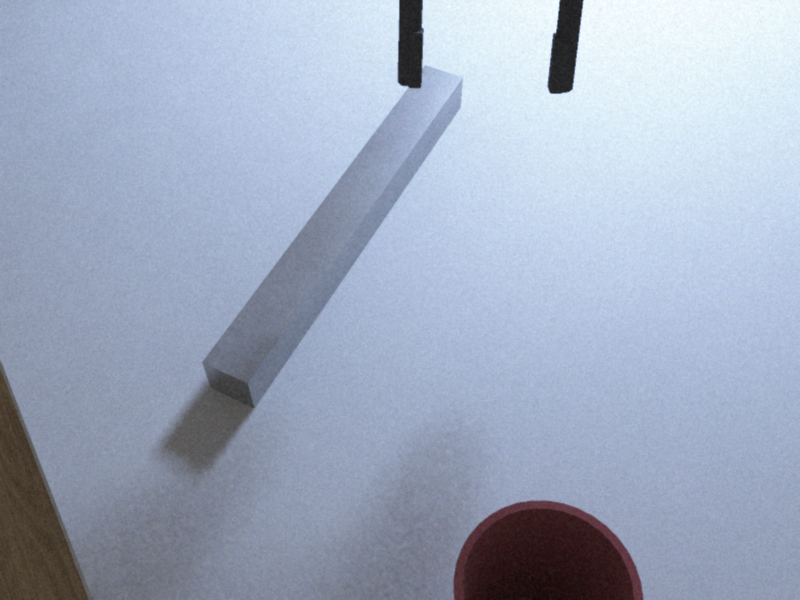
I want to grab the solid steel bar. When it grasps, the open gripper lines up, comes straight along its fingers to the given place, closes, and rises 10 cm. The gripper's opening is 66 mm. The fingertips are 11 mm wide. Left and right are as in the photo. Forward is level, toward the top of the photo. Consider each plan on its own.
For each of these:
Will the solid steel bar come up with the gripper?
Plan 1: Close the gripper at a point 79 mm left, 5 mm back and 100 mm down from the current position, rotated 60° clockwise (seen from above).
No.
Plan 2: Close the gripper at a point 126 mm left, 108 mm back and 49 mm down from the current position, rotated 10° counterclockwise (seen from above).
No.
